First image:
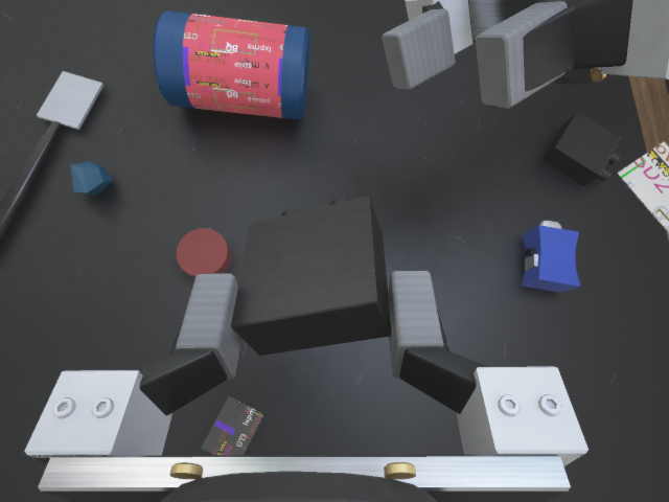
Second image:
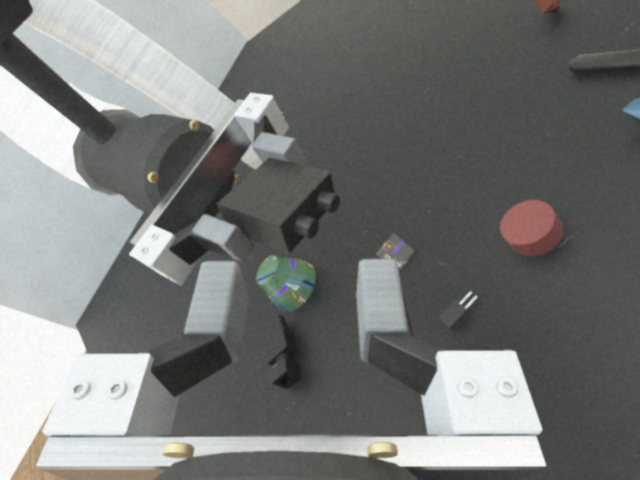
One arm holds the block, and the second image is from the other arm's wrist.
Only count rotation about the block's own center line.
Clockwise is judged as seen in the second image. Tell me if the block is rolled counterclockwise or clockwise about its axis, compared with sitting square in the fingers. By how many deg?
16 degrees clockwise

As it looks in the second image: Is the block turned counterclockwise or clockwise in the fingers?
clockwise
